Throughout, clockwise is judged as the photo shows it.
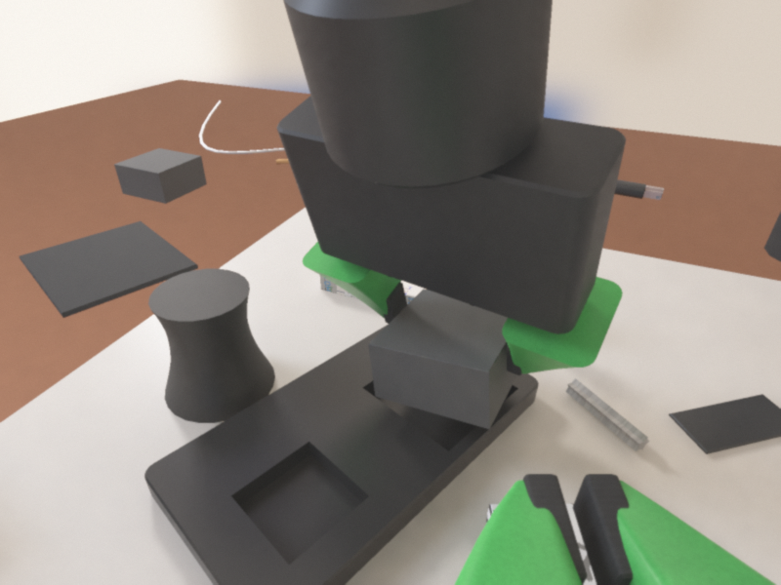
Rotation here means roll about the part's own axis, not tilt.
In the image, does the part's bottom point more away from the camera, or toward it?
Away
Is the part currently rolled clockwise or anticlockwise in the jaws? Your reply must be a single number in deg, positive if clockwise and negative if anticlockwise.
-4
